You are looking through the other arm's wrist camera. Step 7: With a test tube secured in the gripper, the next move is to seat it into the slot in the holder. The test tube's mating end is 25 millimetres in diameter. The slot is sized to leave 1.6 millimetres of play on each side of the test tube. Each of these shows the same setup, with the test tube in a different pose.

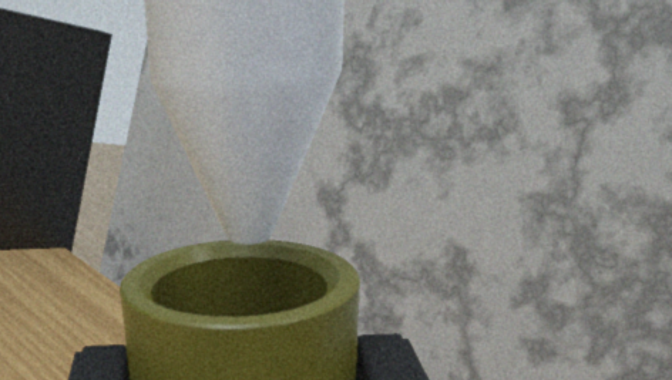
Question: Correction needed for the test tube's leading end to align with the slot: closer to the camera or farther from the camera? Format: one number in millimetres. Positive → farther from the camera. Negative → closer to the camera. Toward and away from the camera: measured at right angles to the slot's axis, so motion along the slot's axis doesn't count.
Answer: 6.4
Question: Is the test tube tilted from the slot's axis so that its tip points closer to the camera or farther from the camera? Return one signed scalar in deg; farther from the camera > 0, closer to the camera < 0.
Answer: 0
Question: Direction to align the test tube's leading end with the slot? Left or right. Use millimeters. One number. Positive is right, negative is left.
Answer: -1.9

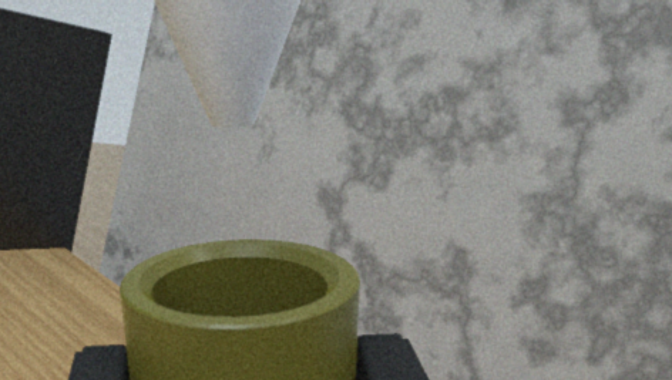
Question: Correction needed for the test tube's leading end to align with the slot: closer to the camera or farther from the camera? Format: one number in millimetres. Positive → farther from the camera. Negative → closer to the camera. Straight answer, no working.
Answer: 0.0
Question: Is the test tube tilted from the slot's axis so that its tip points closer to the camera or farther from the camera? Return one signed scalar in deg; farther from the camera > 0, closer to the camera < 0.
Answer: 0
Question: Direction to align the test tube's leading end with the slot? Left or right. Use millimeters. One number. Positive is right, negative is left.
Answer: 0.0

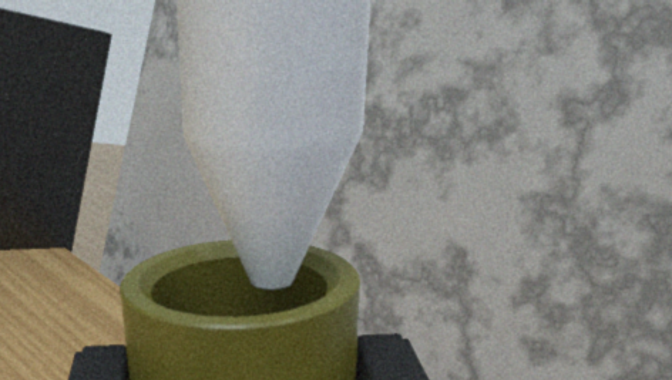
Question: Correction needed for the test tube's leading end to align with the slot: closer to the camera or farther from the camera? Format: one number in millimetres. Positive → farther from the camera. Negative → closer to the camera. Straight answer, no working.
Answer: 3.4
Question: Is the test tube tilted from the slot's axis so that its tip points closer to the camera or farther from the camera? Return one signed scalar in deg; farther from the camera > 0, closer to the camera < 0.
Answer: -1
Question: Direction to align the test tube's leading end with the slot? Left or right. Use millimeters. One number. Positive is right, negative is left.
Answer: -5.2

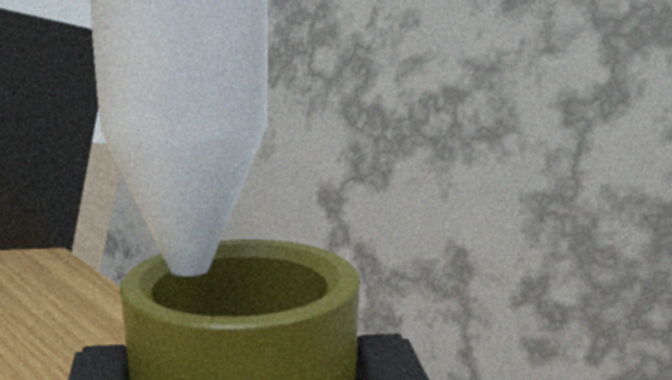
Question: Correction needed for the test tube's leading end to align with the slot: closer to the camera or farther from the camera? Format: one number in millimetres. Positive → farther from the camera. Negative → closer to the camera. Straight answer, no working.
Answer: -3.1
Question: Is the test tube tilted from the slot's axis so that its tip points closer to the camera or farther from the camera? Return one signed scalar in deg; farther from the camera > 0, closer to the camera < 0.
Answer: -2
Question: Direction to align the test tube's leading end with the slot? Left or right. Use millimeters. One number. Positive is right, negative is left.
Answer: 7.8

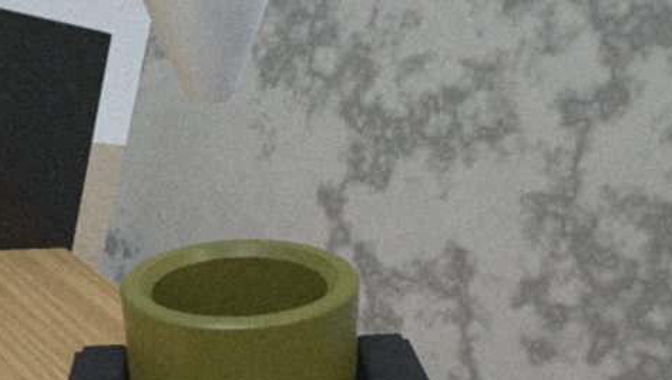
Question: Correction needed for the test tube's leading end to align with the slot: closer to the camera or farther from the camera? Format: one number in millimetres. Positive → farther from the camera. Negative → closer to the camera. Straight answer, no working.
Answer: -1.1
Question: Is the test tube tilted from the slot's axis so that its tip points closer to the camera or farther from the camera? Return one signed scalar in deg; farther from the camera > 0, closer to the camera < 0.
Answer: 0
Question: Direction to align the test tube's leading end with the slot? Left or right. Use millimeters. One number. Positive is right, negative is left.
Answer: 3.0

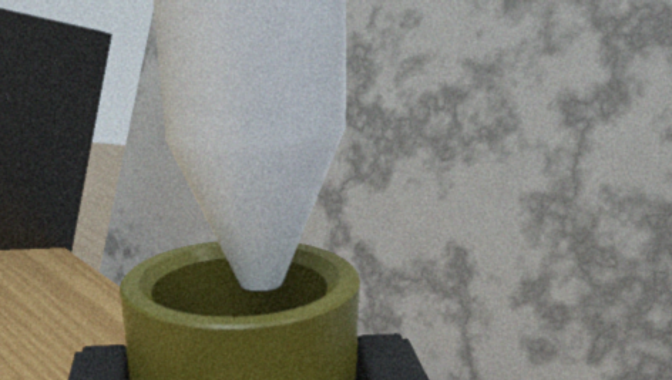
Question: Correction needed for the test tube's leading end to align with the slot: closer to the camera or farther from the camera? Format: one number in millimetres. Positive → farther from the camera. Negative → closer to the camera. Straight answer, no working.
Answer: 4.4
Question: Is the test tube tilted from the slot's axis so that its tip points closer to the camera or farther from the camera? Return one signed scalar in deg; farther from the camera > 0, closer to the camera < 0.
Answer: -2
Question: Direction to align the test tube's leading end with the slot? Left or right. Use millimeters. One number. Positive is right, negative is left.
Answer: -3.6

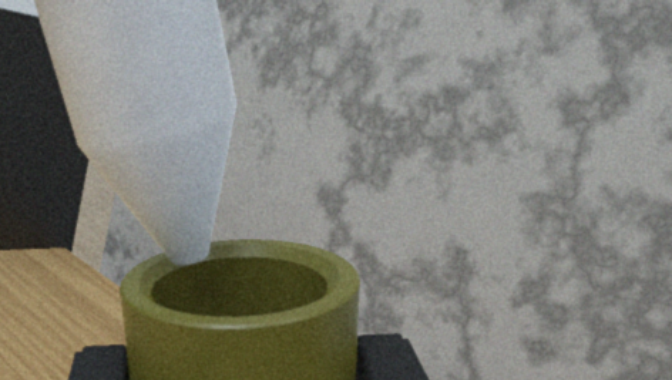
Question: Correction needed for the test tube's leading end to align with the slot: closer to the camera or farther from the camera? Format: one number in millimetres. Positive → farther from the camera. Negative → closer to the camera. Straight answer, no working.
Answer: -6.2
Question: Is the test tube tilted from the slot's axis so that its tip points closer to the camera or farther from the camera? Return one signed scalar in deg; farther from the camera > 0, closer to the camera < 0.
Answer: 2
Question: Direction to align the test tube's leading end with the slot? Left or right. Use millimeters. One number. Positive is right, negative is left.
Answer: 7.7

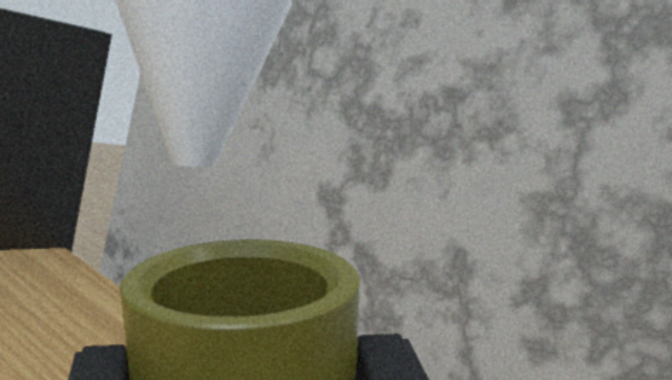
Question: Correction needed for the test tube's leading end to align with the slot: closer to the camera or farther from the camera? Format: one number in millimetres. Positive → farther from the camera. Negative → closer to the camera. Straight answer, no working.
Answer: -0.8
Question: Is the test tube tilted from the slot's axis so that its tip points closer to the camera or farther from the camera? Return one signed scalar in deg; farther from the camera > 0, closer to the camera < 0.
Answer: -8
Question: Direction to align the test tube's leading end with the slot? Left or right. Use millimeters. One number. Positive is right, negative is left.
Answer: 6.1
